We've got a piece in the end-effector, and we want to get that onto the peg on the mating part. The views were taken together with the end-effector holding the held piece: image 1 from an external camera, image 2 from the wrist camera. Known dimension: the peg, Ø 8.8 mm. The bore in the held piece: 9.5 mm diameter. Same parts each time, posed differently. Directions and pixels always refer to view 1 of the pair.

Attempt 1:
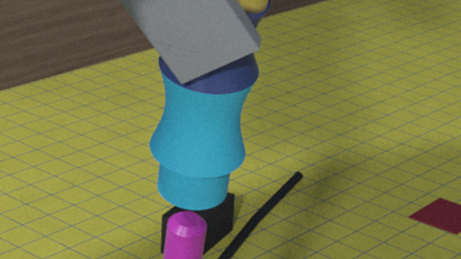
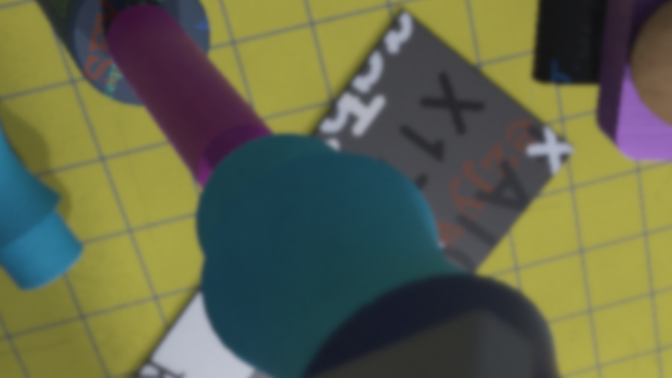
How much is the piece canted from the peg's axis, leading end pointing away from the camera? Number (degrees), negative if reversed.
0
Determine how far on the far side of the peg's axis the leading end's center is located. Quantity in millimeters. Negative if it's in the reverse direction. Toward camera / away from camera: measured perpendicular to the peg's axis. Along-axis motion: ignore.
0.0
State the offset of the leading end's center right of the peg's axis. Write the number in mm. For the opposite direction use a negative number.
0.0
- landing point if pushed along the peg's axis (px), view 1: [188, 219]
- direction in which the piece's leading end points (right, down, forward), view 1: [-0.15, 0.79, 0.59]

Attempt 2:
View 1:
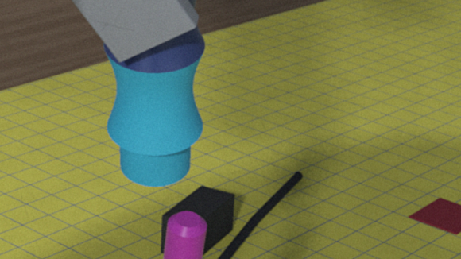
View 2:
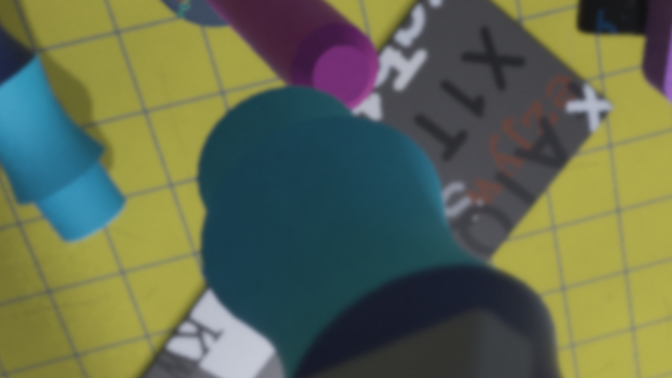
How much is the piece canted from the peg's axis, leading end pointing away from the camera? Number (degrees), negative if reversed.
2
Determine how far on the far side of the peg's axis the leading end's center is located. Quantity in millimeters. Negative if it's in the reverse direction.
5.0
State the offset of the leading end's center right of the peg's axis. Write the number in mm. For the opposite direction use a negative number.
-8.6
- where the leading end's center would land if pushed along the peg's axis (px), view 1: [151, 200]
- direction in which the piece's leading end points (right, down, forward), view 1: [-0.06, 0.77, 0.63]

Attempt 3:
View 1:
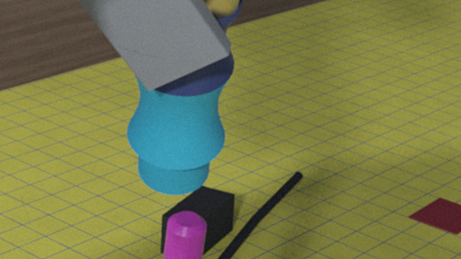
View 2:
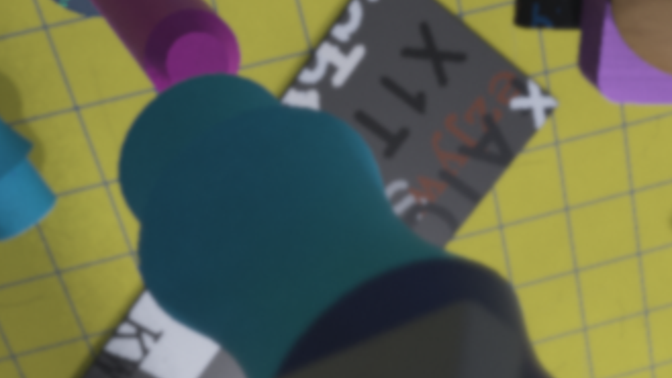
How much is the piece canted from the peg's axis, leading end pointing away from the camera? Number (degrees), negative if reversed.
10
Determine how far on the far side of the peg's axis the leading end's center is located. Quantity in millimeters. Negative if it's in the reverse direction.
0.4
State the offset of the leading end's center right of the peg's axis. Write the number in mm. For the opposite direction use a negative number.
-4.6
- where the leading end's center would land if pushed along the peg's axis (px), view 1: [167, 215]
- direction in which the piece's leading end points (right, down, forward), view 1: [-0.12, 0.67, 0.73]

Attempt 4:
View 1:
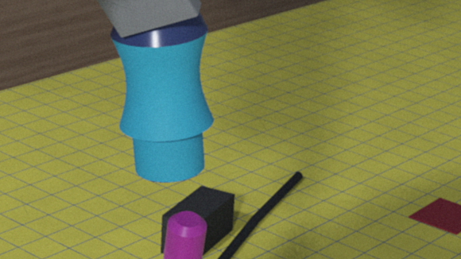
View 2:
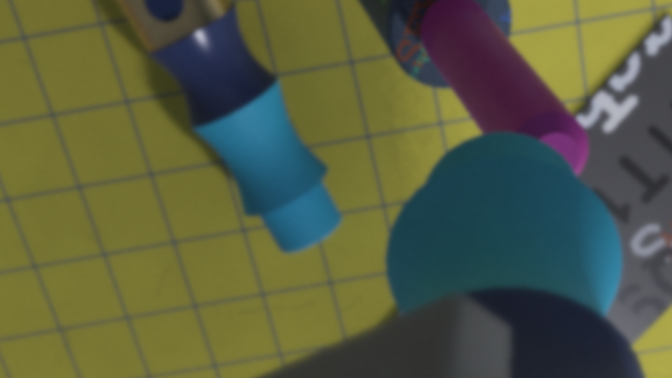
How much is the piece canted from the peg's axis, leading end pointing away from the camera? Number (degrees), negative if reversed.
-12
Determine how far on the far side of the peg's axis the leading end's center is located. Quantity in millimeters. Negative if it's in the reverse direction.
6.0
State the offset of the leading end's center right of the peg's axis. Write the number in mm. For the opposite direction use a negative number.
-5.3
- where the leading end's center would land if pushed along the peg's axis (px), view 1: [166, 199]
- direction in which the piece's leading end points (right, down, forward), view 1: [0.03, 0.91, 0.42]

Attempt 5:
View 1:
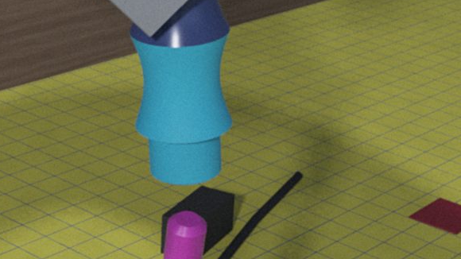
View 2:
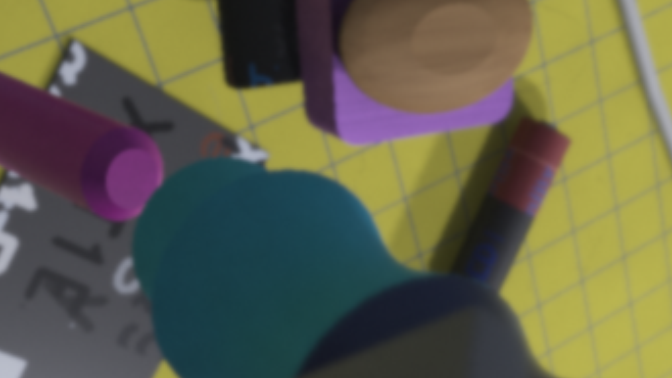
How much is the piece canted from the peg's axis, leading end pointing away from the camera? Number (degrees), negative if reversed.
-11
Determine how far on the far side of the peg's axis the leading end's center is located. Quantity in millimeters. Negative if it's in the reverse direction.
0.1
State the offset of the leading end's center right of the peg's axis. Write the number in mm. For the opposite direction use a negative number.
-1.9
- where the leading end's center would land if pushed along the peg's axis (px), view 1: [179, 217]
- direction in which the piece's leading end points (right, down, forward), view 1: [0.00, 0.90, 0.44]
